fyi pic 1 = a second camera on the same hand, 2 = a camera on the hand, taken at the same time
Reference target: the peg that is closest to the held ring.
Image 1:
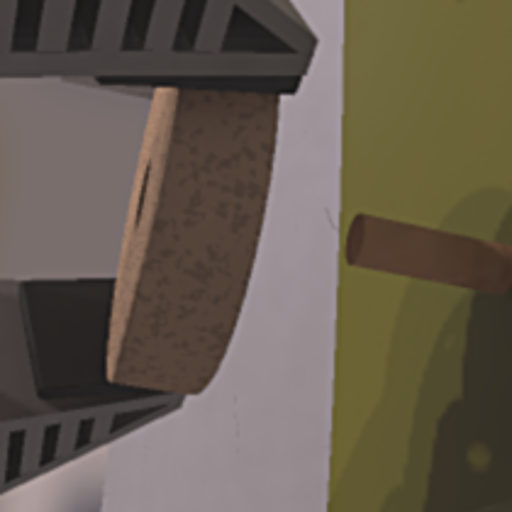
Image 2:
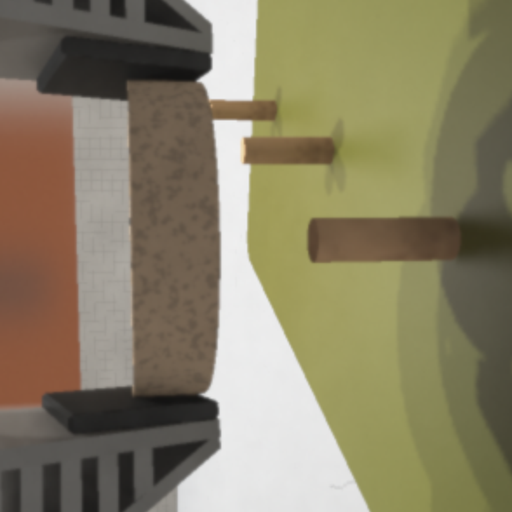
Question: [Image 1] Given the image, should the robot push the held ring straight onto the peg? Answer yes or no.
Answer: Yes. It's lined up and straight, so guide it straight on.

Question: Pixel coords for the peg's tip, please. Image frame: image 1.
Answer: [354, 239]

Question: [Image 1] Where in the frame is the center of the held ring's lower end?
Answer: [225, 212]

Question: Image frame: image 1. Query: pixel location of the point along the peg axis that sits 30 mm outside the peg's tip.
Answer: [92, 186]

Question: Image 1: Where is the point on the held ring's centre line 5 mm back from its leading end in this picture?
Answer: [181, 203]

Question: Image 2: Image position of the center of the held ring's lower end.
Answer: [201, 239]

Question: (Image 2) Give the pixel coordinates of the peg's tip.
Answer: [312, 240]

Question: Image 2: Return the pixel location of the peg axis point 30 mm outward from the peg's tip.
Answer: [88, 243]

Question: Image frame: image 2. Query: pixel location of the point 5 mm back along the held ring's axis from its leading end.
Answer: [163, 239]

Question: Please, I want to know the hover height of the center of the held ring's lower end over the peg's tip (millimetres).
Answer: 15.3

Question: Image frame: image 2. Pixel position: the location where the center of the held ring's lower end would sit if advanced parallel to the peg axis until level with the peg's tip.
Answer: [313, 237]

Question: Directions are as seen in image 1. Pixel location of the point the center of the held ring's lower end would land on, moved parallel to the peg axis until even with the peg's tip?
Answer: [356, 238]
